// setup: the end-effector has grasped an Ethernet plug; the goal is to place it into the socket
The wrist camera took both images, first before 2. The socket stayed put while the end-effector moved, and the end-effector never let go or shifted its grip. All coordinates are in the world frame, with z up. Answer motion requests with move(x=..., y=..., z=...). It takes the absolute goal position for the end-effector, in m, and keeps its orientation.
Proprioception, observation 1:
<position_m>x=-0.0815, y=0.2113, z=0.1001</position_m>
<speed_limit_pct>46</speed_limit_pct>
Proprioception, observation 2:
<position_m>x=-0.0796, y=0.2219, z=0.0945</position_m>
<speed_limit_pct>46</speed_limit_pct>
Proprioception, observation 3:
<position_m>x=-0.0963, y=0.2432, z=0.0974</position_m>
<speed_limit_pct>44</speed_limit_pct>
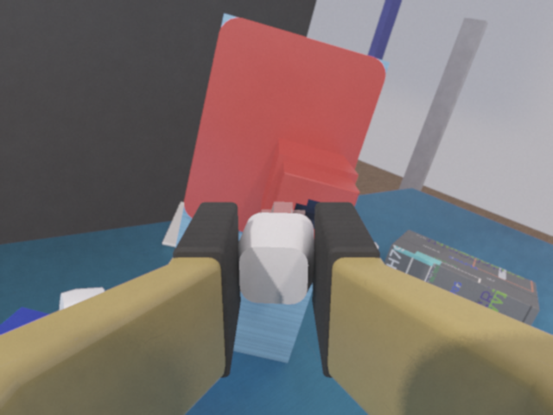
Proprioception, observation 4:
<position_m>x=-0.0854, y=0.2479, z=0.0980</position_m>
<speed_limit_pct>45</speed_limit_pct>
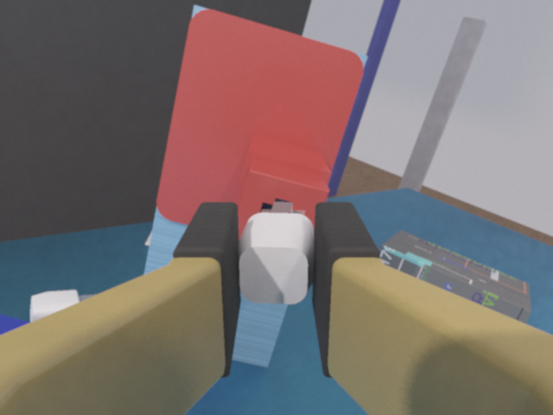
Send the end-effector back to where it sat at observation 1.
move(x=-0.0815, y=0.2113, z=0.1001)

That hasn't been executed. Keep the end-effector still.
move(x=-0.0854, y=0.2479, z=0.0980)
